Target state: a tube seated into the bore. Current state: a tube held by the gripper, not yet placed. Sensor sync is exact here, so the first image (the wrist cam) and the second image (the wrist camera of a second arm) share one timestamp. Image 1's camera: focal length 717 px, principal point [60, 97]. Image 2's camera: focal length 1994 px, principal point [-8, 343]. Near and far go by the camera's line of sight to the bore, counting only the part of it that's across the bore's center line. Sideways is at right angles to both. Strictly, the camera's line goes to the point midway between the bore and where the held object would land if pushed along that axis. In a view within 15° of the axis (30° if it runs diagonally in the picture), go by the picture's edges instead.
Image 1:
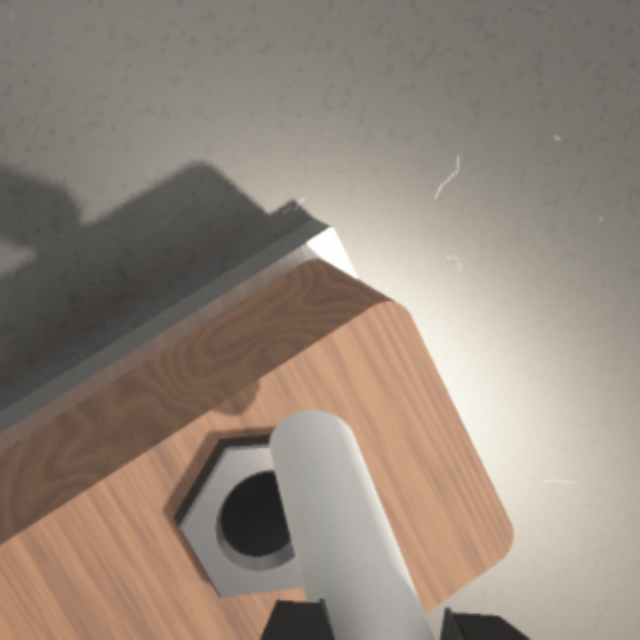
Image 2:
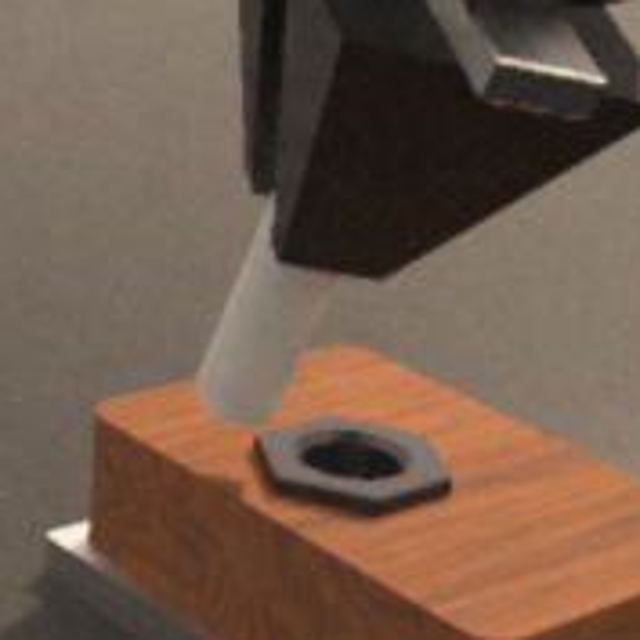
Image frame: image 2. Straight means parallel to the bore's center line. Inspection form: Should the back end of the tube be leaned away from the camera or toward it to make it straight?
The back end should be leaned 12° away from the camera.

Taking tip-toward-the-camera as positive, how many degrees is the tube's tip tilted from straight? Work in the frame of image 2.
-12 degrees

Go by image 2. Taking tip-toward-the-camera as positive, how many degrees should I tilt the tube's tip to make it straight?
12 degrees

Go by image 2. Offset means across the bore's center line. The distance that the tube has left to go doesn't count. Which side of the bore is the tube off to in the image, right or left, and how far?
Left, 19.6 mm

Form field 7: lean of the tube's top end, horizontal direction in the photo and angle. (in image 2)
Right, 15°

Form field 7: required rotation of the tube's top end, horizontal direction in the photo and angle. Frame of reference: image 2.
Left, 15°
